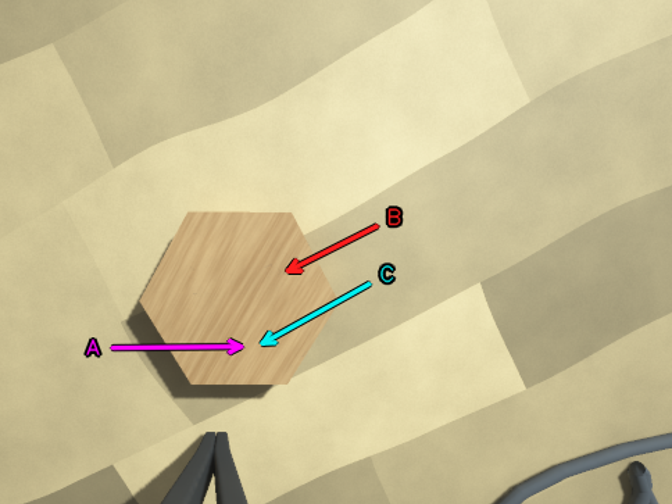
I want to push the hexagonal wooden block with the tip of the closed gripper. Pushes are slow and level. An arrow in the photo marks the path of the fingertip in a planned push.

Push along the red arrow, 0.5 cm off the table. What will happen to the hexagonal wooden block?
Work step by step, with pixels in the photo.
The push goes from (376, 226) to (288, 270).
In the photo, it goes mostly left.
The center of mass is at (239, 299).
The push's line passes through the center of mass.
Pushing left, through the center of mass, slides it with almost no turn.
Answer: It slides along with almost no turn.
